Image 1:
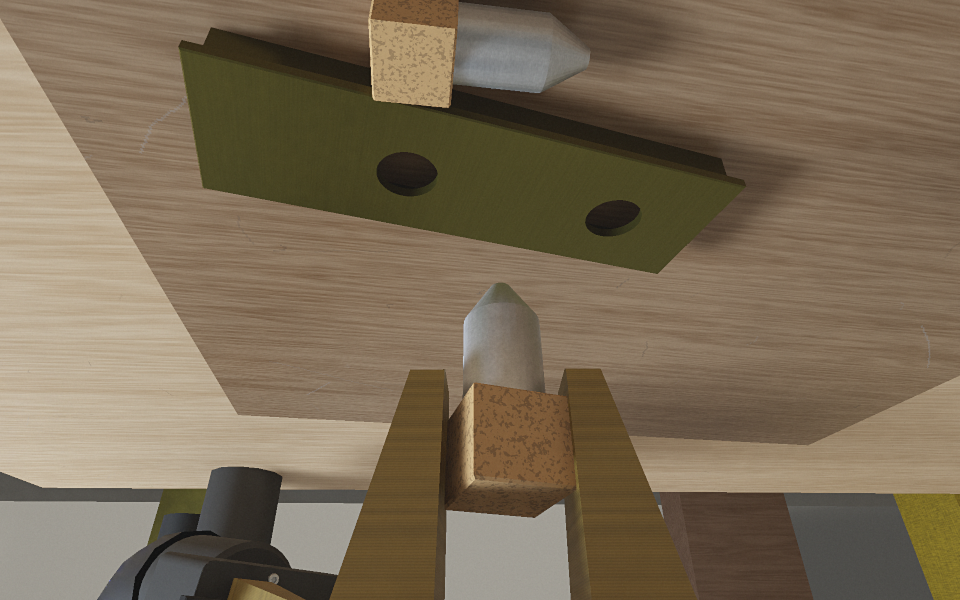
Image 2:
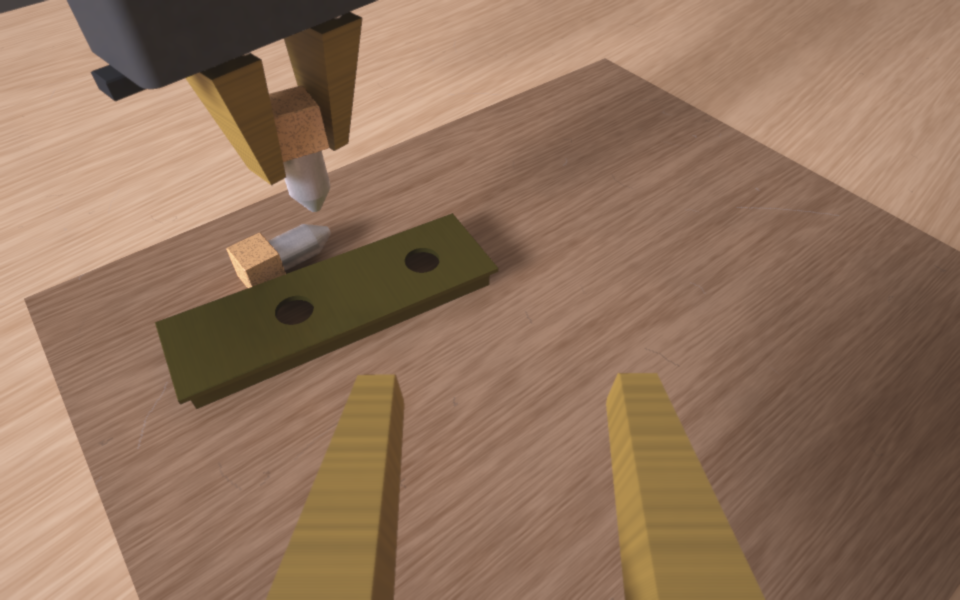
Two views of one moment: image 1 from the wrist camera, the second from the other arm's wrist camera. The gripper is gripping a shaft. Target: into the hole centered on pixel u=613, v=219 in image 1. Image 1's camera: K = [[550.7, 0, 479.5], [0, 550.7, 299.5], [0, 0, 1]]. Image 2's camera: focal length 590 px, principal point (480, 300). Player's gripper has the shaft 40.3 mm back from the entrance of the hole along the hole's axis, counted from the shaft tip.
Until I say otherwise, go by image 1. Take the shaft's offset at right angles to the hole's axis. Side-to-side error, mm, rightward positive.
-30.8 mm

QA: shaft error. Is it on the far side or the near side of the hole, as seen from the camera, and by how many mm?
Near side, 29.5 mm

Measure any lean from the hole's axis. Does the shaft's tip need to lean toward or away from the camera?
It needs to lean toward the camera.

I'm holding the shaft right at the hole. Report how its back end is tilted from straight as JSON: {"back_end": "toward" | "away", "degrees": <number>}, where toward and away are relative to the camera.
{"back_end": "toward", "degrees": 4}
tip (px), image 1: (500, 288)
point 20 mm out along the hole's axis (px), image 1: (622, 273)
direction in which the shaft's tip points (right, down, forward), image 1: [-0.01, -0.80, 0.59]
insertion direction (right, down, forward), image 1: [0.00, -0.85, 0.53]
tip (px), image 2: (315, 208)
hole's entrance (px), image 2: (422, 260)
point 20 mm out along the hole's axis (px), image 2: (419, 229)
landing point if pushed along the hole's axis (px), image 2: (332, 275)
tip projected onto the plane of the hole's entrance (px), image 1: (497, 162)
